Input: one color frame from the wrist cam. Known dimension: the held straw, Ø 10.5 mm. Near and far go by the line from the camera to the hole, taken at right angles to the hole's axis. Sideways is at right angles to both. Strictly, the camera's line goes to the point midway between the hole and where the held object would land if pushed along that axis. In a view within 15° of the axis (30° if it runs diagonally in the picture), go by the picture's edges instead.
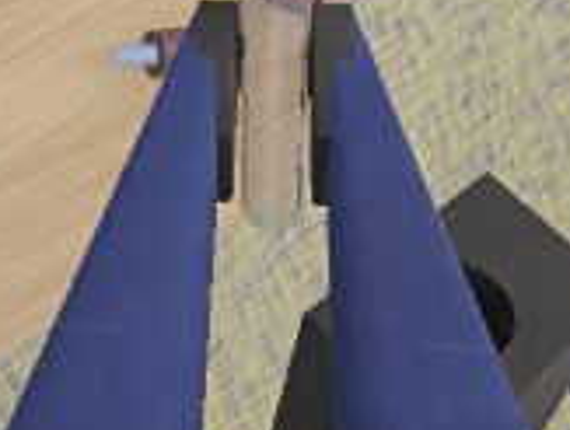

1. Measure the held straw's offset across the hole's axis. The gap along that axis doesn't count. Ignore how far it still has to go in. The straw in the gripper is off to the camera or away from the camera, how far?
Away from the camera, 4.2 mm.

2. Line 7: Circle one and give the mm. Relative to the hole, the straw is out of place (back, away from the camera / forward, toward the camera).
Back, away from the camera, 4.2 mm

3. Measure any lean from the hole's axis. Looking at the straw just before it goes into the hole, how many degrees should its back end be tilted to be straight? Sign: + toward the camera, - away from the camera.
+2°

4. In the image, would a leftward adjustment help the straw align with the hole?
No

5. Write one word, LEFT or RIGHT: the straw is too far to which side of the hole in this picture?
LEFT

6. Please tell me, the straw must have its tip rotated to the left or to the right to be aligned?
To the left.
